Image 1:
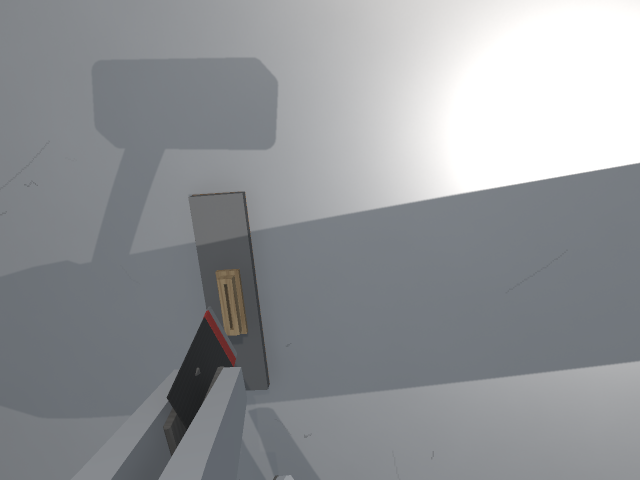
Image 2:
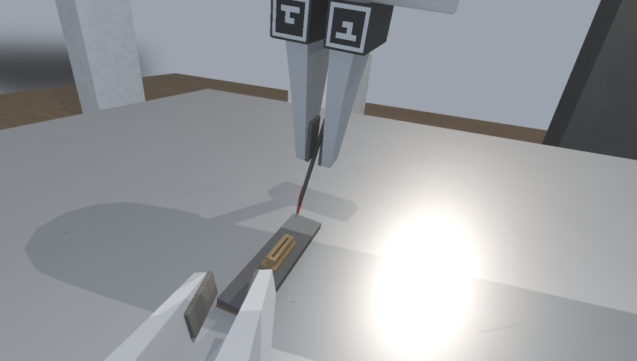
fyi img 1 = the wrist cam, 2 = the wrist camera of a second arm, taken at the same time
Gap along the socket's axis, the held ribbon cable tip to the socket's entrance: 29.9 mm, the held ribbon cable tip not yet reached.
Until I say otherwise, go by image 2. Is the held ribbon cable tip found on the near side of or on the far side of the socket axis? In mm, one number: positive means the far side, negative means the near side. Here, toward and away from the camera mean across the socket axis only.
1.0
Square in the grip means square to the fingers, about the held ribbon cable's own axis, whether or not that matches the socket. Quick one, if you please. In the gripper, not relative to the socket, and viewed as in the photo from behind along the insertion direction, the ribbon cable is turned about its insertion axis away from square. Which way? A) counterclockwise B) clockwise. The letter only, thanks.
A
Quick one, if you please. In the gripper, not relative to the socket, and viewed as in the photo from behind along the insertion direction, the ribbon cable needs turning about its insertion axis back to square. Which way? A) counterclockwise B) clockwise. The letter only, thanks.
B
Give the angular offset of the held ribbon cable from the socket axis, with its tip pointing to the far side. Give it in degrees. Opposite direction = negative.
2.3
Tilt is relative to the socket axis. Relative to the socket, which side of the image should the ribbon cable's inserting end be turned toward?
Right
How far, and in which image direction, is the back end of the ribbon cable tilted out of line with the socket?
7.2° to the right
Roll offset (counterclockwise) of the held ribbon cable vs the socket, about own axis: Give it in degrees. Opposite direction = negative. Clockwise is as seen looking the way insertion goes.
19.6
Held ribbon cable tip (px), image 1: [222, 330]
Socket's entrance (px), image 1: [228, 307]
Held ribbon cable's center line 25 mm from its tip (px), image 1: [211, 364]
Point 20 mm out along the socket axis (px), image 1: [215, 327]
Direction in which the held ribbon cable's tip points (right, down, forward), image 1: [-0.07, -0.23, 0.97]
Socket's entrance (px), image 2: [280, 246]
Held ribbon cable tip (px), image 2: [297, 208]
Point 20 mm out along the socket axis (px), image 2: [283, 221]
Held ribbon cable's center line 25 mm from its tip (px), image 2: [308, 173]
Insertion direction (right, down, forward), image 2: [-0.16, 0.88, 0.45]
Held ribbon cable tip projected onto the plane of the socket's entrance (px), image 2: [291, 246]
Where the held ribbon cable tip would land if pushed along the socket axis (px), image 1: [241, 299]
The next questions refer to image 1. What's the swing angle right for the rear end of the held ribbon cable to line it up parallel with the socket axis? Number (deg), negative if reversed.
-7.4
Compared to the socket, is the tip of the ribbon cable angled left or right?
Left.
